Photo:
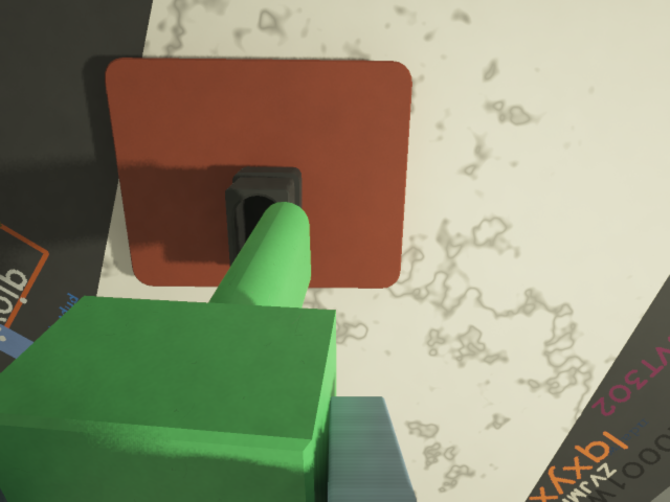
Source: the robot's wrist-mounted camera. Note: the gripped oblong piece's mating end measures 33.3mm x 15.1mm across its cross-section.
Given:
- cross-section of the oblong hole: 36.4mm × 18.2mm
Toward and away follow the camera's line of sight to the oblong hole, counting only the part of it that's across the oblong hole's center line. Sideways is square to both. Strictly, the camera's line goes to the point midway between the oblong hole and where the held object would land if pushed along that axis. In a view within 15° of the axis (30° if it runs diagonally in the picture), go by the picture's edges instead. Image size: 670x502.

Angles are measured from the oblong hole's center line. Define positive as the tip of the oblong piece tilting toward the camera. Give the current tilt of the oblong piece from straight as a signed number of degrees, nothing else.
10
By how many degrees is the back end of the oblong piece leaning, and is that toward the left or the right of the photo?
2°, toward the left.
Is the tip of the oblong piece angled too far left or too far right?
Too far right
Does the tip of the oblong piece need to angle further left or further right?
Further left
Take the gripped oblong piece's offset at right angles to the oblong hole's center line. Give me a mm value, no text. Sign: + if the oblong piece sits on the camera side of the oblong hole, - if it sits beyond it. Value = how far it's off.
10
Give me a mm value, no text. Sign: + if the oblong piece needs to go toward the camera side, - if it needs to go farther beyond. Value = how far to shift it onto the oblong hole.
-10
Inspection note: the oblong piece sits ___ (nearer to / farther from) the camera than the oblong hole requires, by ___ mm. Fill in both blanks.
Nearer to, 10 mm
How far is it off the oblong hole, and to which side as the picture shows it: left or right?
10 mm to the right
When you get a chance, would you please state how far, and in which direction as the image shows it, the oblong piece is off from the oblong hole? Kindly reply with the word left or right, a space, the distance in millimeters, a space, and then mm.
right 10 mm
